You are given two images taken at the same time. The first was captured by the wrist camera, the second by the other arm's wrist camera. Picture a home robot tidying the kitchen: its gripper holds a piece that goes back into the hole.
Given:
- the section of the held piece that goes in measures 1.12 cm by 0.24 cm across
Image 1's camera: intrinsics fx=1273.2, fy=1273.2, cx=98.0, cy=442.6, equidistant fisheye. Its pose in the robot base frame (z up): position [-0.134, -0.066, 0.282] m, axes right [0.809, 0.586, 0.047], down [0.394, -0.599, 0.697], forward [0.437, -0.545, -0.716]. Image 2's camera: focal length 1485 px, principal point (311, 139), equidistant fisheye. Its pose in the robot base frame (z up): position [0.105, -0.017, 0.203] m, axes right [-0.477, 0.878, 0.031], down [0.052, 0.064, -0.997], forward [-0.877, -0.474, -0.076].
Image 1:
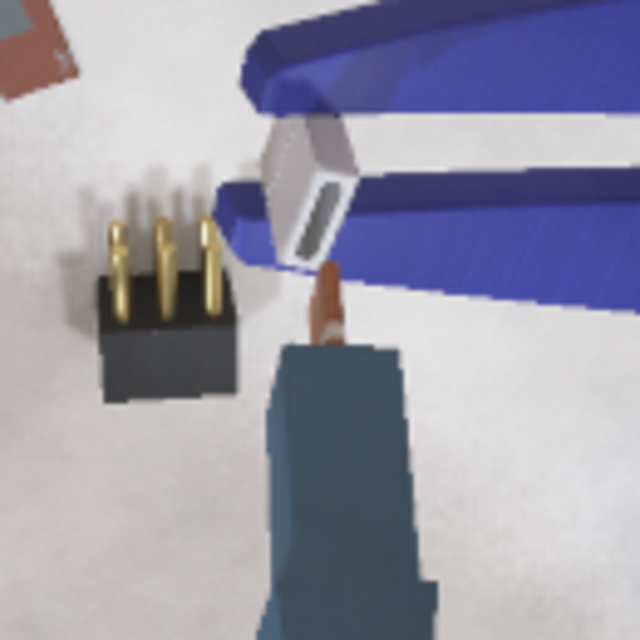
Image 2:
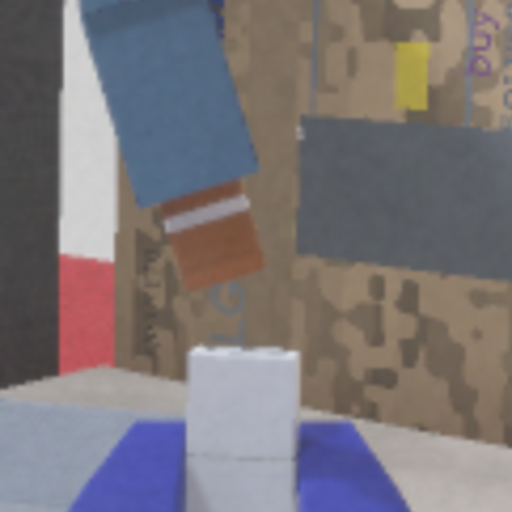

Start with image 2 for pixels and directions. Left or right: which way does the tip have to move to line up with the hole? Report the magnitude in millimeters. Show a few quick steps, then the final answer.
Tip at (226, 280), hole at (245, 351)
Gap along the axis ≈ 9.4 mm
Pushed straight in, it lands at (225, 350)
Its miss has a component of 20.4 px left
Scale that way ≈ 7.57 px/mm
Offset = 20.4 / 7.57 = 2.7 mm
Final answer: 2.7 mm right

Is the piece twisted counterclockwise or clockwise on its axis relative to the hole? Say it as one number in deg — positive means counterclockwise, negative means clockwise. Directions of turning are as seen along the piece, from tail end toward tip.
13
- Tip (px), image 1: (323, 287)
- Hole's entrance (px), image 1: (319, 221)
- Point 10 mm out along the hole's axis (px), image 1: (331, 271)
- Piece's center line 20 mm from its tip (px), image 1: (334, 444)
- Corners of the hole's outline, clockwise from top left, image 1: (324, 179), (346, 185), (314, 261), (292, 257)
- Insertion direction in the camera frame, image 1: [0.00, -0.69, 0.72]
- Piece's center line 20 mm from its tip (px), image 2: (181, 134)
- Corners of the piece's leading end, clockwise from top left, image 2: (188, 291), (263, 267), (265, 268), (189, 293)
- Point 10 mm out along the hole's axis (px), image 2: (247, 276)
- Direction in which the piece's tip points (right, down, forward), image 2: [0.29, 0.95, 0.04]
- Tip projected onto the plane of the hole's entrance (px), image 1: (312, 240)

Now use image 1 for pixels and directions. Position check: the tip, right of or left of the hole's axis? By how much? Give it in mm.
1.3 mm left

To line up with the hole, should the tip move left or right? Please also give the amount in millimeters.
1.3 mm right
